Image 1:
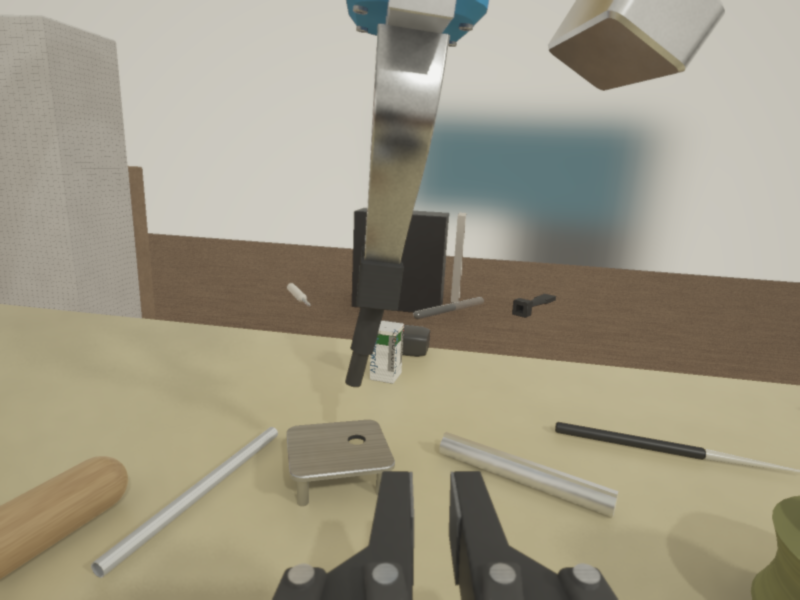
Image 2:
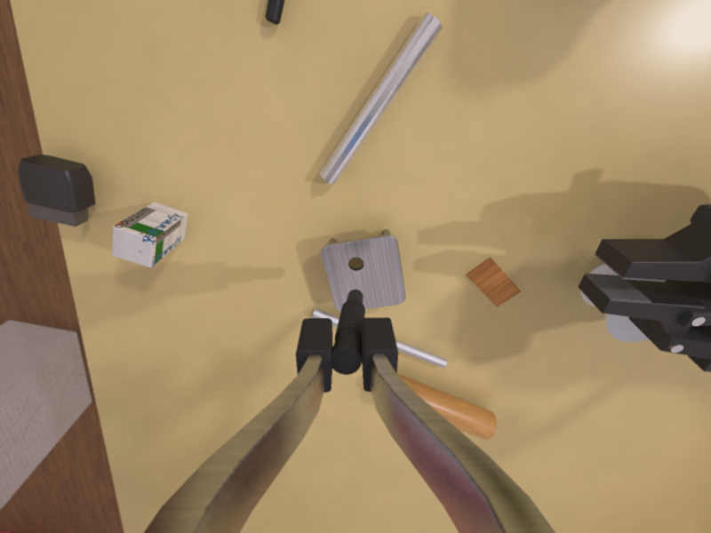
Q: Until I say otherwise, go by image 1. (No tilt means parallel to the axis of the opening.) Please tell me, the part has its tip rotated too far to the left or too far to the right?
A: Too far to the left.
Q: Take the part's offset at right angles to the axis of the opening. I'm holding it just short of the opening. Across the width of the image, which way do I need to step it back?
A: To the right.
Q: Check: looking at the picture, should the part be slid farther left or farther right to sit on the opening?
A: Farther right
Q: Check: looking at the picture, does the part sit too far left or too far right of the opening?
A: Too far left
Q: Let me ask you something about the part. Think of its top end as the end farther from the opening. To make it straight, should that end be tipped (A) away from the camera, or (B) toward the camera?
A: B
